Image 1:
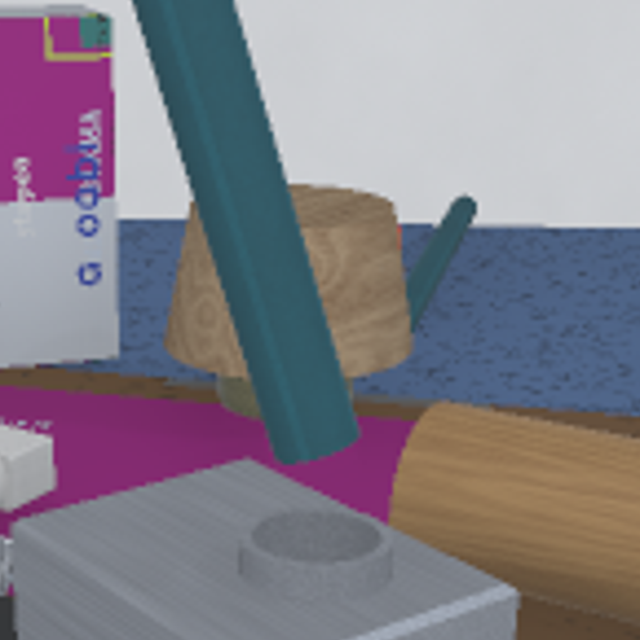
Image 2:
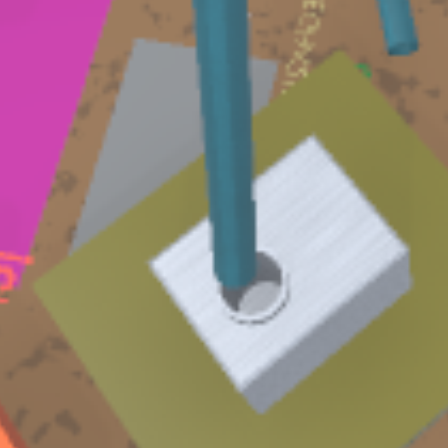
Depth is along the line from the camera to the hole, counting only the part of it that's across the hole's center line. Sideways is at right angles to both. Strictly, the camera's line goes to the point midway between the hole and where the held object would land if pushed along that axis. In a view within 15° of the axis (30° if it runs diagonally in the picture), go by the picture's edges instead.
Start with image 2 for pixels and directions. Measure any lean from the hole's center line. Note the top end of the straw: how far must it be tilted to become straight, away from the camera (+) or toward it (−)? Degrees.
-13°

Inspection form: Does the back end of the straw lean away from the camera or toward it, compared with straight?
The back end leans 13° away from the camera.

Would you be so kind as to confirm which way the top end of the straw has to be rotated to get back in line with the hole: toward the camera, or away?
Toward

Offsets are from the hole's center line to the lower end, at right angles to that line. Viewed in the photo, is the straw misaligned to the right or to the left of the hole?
Left

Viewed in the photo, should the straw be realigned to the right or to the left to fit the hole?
Right

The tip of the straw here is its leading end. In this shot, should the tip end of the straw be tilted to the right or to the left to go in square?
It should be tilted to the right.

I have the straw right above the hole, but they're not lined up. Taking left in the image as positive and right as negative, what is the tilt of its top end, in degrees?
-13°

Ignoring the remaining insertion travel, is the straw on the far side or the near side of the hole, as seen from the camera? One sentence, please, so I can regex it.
It is on the far side.
